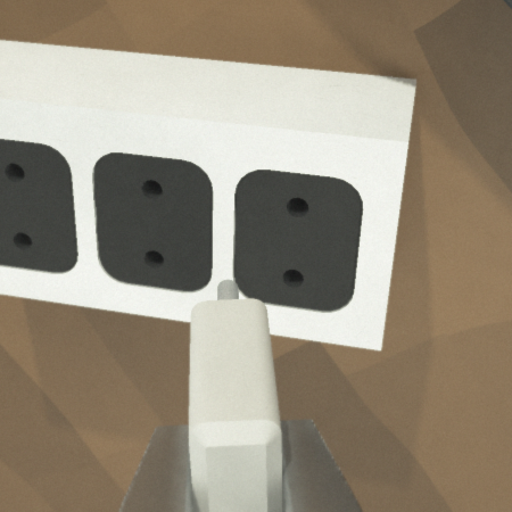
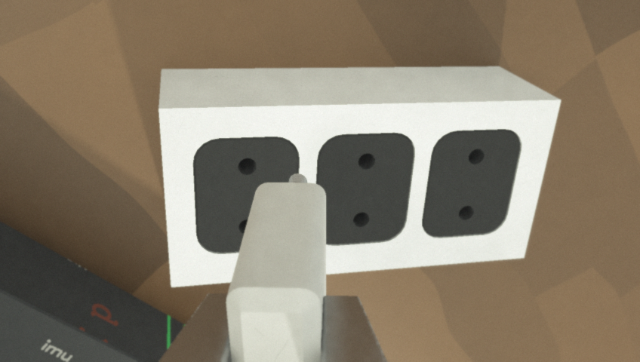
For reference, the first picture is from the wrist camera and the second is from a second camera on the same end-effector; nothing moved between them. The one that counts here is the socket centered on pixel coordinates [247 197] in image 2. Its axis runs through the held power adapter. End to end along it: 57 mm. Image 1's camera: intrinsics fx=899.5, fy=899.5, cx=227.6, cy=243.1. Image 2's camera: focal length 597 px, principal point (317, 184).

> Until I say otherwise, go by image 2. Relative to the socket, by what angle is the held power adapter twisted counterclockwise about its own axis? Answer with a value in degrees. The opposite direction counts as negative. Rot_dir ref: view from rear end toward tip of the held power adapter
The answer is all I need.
3.2
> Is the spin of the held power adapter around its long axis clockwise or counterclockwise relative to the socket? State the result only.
counterclockwise
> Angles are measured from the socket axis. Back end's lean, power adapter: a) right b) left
b
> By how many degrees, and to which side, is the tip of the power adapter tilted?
14.2° to the right
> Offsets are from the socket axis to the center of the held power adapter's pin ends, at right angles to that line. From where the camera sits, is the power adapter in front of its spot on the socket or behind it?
in front
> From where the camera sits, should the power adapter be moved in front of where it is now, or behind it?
behind
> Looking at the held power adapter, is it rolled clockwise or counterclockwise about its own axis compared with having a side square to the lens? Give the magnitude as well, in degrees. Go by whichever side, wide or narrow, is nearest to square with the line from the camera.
7.3 degrees counterclockwise
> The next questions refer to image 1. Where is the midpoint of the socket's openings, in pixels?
(295, 243)
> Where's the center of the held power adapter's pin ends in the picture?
(229, 325)
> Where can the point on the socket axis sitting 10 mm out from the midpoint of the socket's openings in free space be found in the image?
(288, 266)
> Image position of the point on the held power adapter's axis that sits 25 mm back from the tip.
(232, 400)
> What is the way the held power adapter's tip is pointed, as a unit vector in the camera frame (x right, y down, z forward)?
[-0.03, -0.49, 0.87]
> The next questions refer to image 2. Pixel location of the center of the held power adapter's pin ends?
(299, 215)
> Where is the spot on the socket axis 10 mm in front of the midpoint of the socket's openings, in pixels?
(251, 214)
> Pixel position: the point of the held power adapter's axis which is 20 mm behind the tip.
(292, 263)
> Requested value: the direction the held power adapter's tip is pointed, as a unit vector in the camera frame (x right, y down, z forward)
[0.04, -0.46, 0.89]
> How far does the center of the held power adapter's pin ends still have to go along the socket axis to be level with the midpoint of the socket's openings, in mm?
25 mm
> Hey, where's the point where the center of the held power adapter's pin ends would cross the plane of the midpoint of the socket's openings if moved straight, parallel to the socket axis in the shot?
(282, 172)
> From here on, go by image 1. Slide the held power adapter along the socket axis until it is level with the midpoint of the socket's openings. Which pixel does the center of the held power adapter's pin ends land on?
(252, 264)
